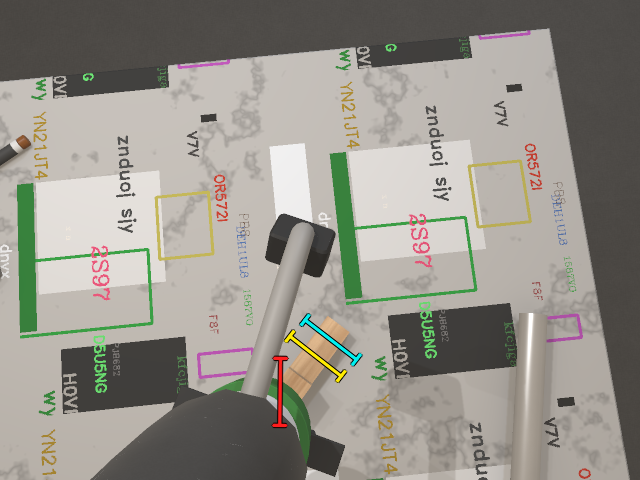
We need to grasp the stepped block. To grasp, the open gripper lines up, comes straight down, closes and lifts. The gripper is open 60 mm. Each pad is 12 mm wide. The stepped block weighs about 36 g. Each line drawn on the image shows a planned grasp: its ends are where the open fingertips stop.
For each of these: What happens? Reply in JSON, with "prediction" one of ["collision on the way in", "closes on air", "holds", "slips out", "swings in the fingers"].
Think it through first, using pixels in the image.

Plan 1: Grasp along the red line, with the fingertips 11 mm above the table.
Open fingertips: (279, 425) and (280, 358)
Way in: clear.
The fingers overlap it by 33 mm from their tips.
They meet a corner or a slope.
That's too steep for friction to hold.
Answer: {"prediction": "slips out"}
